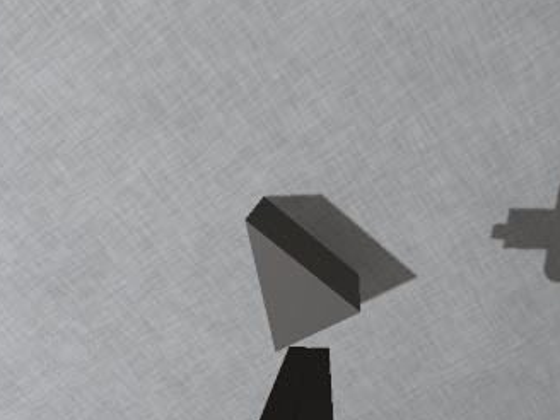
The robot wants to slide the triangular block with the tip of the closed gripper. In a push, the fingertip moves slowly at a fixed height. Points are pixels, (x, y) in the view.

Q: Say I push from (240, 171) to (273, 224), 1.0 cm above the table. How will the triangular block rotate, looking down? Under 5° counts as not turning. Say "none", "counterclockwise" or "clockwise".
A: none
